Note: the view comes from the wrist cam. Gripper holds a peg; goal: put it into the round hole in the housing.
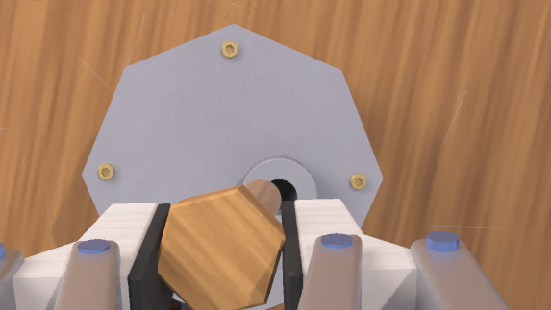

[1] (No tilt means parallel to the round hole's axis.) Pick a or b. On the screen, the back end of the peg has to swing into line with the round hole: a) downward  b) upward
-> a
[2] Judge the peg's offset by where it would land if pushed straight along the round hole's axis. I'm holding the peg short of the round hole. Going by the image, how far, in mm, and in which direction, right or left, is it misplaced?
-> 5.2 mm, left
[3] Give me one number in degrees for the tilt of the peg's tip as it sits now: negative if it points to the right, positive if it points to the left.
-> -4°
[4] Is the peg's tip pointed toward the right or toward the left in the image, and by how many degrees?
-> Toward the right, 4°
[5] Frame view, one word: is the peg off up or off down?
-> up
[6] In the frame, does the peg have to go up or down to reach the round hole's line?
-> It has to go down in the frame.
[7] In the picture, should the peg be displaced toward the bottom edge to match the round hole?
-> Yes
